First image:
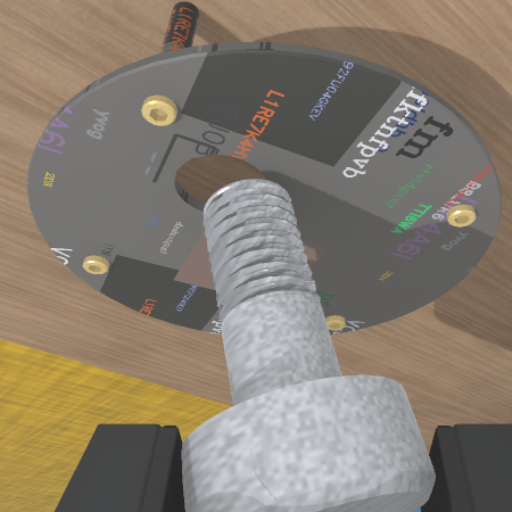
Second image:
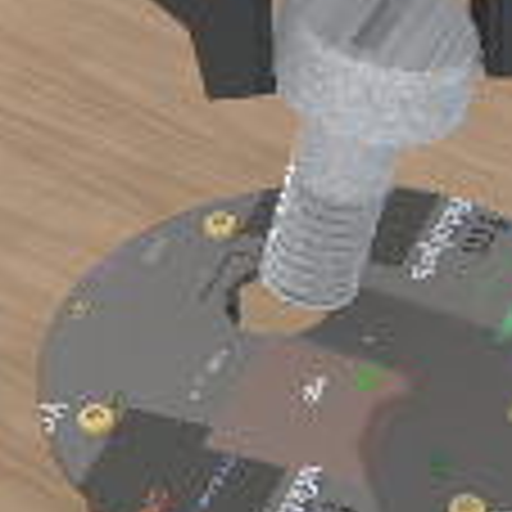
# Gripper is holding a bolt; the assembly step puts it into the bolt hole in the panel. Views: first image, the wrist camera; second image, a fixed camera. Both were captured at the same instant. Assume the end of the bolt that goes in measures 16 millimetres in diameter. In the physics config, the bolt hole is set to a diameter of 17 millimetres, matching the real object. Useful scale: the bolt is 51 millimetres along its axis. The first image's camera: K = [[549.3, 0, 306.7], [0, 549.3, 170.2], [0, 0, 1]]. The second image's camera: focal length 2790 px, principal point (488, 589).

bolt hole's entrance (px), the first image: (221, 186)
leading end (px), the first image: (246, 206)
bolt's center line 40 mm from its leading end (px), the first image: (299, 440)
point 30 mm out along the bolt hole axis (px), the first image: (199, 344)
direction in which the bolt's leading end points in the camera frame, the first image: [-0.25, -0.72, 0.65]
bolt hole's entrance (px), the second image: (277, 300)
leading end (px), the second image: (307, 281)
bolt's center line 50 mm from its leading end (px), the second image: (384, 19)
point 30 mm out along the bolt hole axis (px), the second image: (270, 148)
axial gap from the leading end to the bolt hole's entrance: 4.0 mm
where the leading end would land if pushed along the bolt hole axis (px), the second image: (307, 300)
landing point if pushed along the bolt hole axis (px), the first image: (248, 189)
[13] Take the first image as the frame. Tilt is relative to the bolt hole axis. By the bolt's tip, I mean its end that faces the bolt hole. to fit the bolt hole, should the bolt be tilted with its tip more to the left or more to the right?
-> right
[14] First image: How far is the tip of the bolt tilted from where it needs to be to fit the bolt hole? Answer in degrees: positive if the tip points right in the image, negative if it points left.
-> -14°
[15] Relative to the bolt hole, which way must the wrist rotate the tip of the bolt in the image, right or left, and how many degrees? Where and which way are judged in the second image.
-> Right, 14 degrees
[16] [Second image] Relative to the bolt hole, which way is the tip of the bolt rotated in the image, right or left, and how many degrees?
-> Left, 14 degrees
